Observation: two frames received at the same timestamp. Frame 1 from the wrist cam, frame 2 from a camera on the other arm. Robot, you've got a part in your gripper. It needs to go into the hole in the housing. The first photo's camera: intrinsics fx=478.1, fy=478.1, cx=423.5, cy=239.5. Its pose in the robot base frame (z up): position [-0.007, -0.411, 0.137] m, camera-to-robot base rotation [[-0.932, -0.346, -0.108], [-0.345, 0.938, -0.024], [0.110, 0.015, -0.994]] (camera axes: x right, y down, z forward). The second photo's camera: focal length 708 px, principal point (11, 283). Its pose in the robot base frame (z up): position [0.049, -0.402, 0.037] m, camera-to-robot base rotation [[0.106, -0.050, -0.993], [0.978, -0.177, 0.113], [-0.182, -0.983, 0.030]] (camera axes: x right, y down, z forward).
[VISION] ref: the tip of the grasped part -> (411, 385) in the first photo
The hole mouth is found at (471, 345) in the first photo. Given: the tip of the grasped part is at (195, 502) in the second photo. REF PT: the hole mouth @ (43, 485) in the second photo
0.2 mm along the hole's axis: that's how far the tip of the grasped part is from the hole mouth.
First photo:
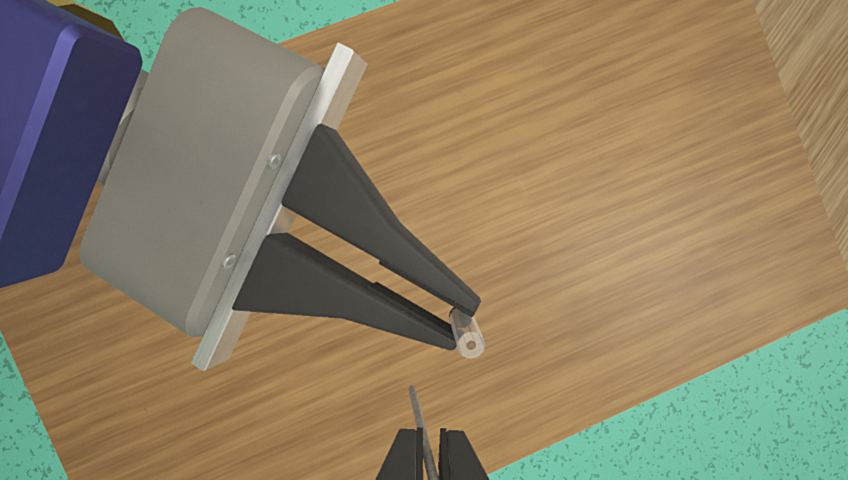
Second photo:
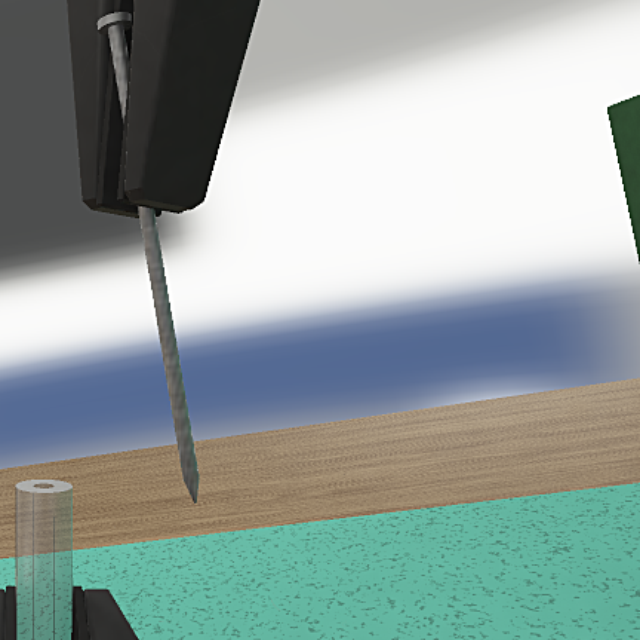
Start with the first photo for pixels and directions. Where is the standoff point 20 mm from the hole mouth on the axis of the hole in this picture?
(483, 381)
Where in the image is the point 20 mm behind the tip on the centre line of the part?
(418, 416)
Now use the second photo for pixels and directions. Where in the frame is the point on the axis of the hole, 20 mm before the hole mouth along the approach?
(43, 330)
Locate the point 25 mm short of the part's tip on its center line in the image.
(159, 289)
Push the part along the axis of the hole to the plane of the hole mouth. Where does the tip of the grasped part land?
(195, 504)
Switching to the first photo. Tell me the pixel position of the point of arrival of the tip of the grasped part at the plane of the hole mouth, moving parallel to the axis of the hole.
(411, 385)
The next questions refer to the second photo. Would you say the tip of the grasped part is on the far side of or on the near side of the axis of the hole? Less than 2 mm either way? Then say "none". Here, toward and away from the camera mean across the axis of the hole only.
near side
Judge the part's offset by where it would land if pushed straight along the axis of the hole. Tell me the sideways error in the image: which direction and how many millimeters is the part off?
Right, 18.3 mm
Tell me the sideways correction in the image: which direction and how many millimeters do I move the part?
Left, 18.3 mm
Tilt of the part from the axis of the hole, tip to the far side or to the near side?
far side
